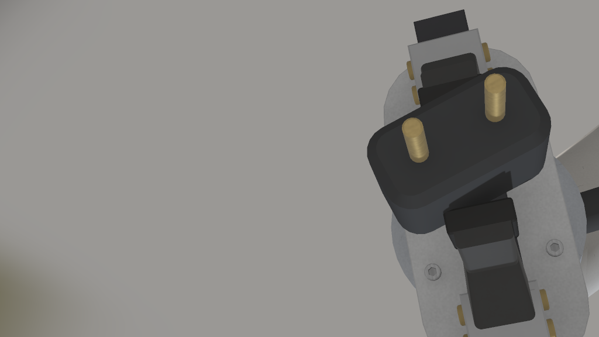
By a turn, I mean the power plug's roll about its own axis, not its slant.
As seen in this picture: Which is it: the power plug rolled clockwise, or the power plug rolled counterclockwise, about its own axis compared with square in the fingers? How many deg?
Counterclockwise, 17 deg
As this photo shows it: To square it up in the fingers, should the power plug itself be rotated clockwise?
Yes
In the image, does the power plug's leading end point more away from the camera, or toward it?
Toward
